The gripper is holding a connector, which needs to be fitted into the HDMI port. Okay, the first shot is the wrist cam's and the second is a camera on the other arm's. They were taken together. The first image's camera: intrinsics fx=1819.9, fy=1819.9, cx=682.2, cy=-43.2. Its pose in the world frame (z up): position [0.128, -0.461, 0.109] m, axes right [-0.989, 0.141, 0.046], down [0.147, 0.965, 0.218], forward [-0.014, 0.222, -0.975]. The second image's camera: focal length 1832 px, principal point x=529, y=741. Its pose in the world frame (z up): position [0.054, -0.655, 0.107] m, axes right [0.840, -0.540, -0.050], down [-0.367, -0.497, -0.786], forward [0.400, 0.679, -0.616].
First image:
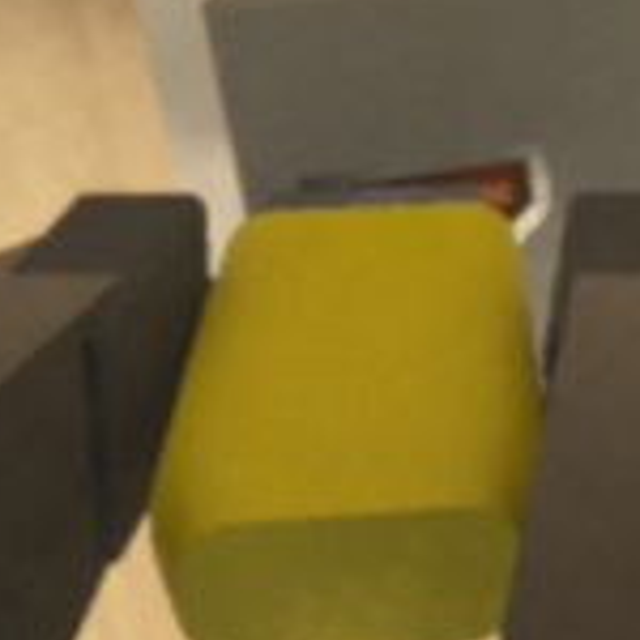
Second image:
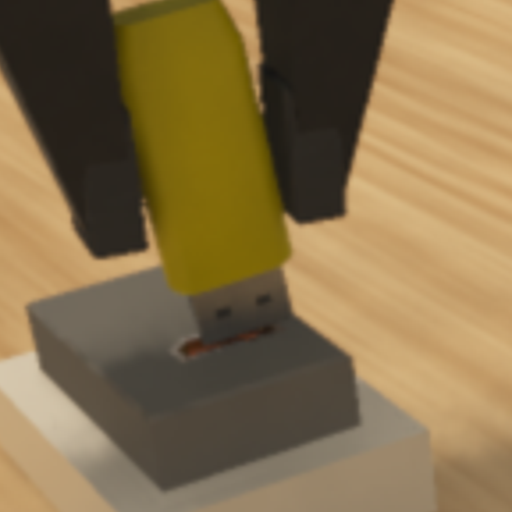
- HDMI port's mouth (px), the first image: x=428, y=209
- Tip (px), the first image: x=376, y=218
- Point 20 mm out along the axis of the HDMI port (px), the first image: x=396, y=332
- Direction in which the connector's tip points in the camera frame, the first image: [-0.14, -0.20, 0.97]
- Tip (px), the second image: x=245, y=326
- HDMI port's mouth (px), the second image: x=224, y=337
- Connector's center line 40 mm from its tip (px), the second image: x=175, y=57
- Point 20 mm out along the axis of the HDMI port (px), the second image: x=202, y=205
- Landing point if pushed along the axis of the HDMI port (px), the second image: x=246, y=331
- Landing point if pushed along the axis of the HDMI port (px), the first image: x=377, y=214

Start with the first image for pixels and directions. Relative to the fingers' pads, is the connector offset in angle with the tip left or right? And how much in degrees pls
Left, 8 degrees

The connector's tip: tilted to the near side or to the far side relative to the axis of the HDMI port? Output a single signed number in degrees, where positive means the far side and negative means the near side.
3

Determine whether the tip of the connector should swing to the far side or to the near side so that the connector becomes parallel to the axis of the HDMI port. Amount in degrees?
Near side, 3 degrees

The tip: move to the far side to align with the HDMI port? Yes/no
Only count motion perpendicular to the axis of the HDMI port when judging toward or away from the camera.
No

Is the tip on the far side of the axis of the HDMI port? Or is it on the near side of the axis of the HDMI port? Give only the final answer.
Far side

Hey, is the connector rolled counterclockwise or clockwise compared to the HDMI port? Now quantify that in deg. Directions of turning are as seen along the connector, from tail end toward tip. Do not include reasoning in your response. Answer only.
Clockwise, 8 degrees

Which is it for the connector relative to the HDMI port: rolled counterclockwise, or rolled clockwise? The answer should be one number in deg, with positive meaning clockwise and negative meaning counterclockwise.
8

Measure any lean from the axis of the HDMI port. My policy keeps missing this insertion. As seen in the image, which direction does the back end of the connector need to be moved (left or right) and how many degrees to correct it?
Left, 5 degrees

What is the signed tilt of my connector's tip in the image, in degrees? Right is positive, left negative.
-5°

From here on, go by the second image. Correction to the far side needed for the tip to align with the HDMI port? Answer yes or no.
No

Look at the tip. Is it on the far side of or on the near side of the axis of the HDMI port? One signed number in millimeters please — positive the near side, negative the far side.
-1.1
